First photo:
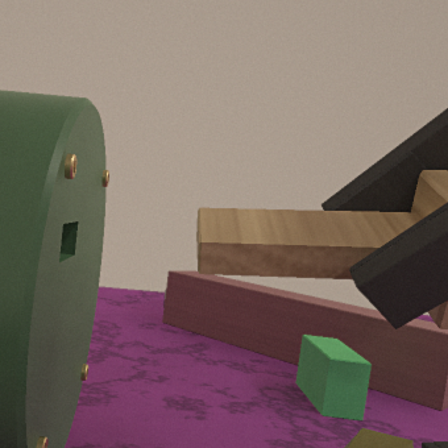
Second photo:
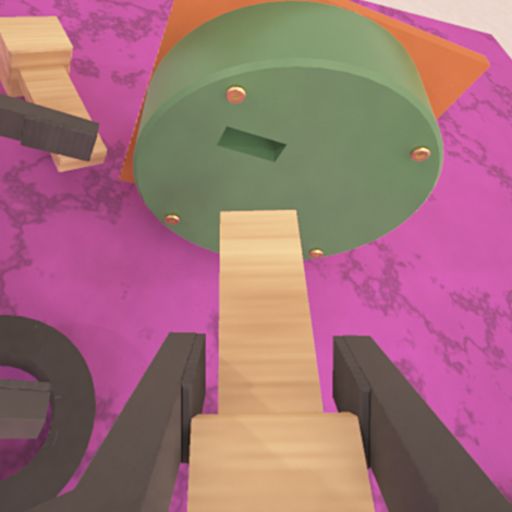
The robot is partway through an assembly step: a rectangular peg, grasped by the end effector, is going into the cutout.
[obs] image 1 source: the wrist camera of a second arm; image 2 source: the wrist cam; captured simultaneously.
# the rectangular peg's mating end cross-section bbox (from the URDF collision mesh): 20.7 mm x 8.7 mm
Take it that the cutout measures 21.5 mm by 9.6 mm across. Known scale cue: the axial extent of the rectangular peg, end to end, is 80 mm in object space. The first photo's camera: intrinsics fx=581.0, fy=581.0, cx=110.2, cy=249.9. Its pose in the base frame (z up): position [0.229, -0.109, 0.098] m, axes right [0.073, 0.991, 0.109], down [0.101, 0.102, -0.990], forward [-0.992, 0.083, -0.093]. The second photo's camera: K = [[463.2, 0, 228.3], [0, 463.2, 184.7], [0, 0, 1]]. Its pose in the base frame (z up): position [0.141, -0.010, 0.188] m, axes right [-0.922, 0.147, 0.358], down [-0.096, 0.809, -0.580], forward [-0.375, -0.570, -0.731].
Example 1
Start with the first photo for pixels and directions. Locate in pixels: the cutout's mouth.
[69, 240]

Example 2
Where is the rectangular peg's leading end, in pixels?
[197, 239]

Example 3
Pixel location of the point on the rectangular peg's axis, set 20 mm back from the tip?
[277, 241]

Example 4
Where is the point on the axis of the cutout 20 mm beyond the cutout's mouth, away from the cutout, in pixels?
[145, 249]

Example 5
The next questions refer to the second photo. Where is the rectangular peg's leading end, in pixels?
[257, 219]

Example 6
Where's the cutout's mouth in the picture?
[251, 144]

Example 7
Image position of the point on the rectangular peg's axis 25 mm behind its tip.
[262, 298]

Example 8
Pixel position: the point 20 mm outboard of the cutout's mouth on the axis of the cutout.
[251, 191]

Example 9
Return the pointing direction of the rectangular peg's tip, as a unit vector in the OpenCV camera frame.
[0.00, -0.72, 0.69]

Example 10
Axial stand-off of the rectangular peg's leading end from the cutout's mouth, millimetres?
33 mm

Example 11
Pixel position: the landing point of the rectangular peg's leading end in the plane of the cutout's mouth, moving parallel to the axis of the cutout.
[256, 136]

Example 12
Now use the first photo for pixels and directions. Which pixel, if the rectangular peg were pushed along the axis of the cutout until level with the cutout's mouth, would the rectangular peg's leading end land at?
[71, 224]

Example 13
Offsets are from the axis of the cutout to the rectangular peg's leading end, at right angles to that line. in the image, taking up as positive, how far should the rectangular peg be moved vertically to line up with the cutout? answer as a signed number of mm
-4 mm

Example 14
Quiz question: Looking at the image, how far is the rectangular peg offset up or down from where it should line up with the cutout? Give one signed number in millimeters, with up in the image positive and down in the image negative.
+4 mm

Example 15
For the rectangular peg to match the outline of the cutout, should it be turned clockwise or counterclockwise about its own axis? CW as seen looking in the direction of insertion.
Clockwise

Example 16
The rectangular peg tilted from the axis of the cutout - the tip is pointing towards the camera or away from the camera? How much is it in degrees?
0.1° away

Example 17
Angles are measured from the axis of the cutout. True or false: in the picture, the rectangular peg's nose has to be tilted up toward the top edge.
True

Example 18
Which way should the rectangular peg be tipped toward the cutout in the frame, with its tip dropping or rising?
rising
